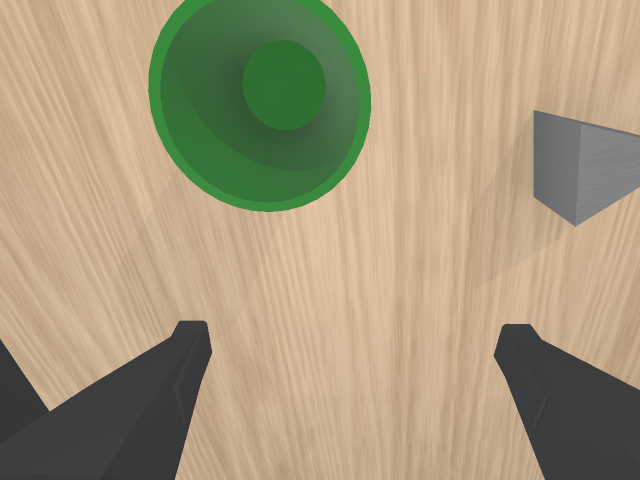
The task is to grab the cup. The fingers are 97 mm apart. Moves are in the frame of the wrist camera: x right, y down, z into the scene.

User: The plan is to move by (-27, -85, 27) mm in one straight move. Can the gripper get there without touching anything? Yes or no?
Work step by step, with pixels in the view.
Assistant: Path of the gripper's tip: (353, 338) to (280, 115)
Height above the table: 97 mm to 34 mm
Nothing is in the way.
Answer: Yes

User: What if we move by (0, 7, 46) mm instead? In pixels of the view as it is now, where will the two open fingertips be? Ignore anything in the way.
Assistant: (239, 325) and (449, 328)

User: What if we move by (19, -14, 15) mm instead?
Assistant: (272, 290) and (528, 293)

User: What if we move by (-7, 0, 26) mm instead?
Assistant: (212, 320) and (449, 322)
